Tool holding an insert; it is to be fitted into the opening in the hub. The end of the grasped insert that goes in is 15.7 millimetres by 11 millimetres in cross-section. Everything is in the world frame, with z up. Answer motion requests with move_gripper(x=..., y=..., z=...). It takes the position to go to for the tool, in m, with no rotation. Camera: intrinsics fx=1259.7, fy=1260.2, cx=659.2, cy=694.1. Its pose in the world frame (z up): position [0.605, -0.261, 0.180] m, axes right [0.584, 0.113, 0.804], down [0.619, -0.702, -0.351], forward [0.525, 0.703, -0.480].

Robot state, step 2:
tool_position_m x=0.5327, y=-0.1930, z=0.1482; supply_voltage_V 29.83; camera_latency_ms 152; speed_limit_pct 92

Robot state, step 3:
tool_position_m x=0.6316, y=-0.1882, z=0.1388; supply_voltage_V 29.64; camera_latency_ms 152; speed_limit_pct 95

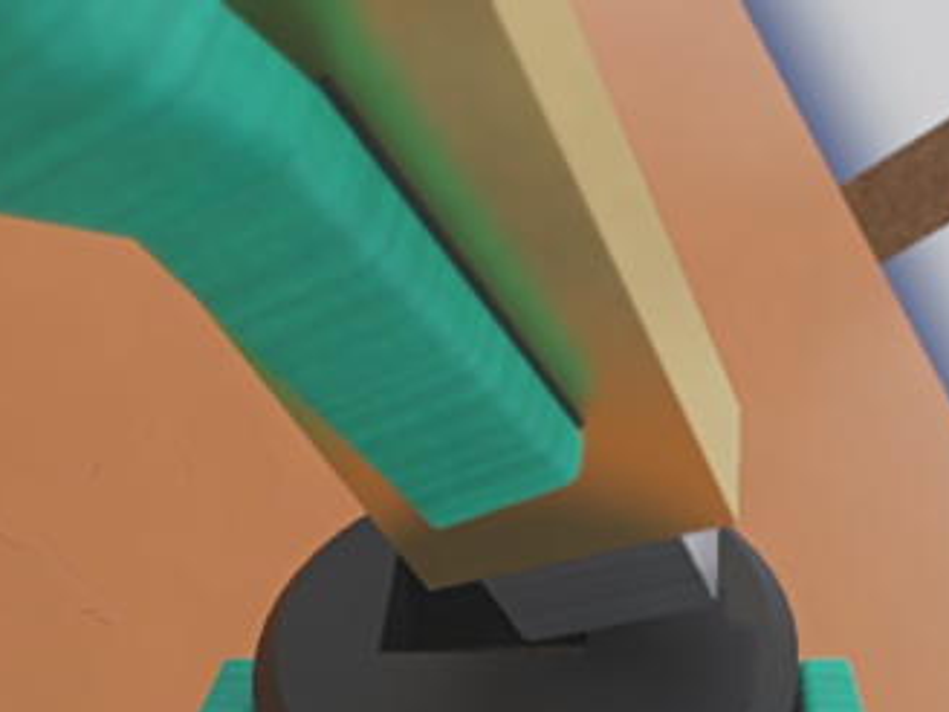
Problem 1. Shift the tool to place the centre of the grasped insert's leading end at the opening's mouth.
move_gripper(x=0.6280, y=-0.1885, z=0.1274)

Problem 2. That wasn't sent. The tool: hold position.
move_gripper(x=0.6316, y=-0.1882, z=0.1388)

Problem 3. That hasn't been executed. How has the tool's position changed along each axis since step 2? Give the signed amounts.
x=0.0989, y=0.0048, z=-0.0094
